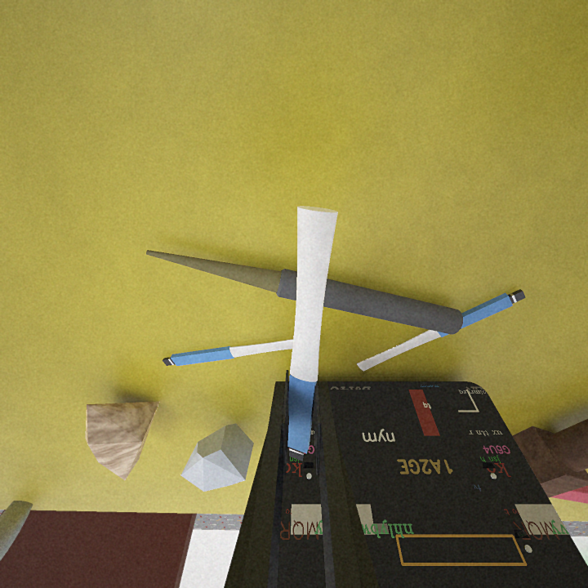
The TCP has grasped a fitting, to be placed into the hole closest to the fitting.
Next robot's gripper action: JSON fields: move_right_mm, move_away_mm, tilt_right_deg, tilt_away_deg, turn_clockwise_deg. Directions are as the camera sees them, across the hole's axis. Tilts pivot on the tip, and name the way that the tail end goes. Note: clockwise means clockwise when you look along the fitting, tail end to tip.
{"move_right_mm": 4.3, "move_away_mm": 8.4, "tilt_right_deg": -3, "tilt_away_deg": -7, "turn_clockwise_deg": -19}
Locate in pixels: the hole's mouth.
[308, 465]
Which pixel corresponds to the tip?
[297, 455]
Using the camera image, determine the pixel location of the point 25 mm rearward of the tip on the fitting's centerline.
[301, 404]
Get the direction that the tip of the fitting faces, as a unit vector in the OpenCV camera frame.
[-0.05, 0.85, 0.52]
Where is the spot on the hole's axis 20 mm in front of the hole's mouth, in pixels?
[309, 442]
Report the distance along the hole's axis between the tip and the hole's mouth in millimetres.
30 mm
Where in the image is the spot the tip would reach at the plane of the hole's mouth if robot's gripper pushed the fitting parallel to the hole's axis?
[297, 488]
